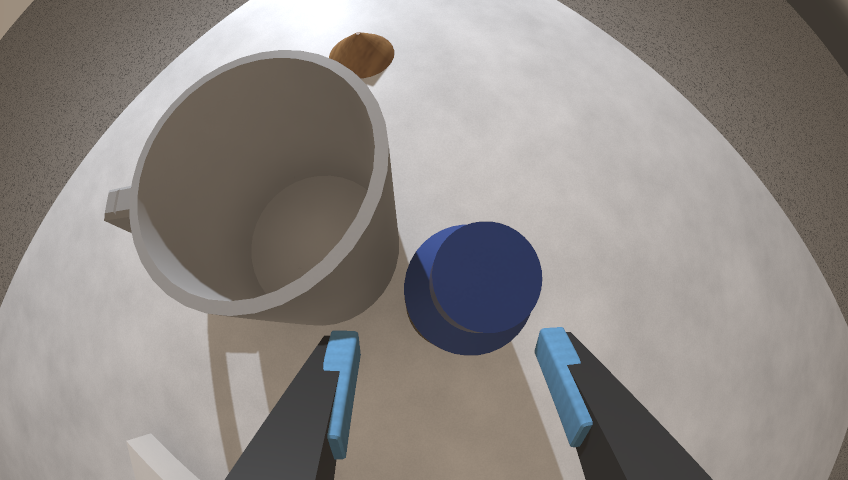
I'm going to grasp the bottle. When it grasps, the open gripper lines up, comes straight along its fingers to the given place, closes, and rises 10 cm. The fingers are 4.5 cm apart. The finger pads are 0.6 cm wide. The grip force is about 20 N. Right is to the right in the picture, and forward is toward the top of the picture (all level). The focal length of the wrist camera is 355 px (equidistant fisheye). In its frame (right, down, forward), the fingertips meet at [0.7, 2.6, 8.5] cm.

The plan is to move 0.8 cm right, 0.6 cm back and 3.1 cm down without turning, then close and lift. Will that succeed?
No

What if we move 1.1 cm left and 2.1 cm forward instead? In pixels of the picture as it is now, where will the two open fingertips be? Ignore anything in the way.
[321, 260] and [495, 261]

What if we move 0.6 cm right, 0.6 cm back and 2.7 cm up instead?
[373, 381] and [613, 367]

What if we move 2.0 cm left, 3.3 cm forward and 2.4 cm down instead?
[315, 237] and [449, 238]

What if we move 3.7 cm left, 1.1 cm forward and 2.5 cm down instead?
[263, 303] and [395, 307]
